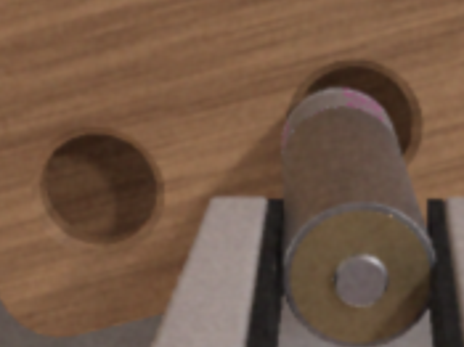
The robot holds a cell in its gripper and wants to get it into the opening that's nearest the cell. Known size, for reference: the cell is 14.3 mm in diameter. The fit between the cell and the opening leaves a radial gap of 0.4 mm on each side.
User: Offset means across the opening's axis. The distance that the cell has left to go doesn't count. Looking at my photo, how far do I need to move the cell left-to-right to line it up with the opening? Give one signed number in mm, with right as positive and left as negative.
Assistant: +2 mm

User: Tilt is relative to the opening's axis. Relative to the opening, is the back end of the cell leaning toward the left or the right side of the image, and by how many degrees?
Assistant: Toward the right side, 3 degrees

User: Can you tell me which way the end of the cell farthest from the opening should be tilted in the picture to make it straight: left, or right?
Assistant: Left

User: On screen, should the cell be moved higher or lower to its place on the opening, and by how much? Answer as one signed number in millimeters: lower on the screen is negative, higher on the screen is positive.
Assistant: +2 mm

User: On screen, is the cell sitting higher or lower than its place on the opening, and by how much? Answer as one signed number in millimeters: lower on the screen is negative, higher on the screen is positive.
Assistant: -2 mm
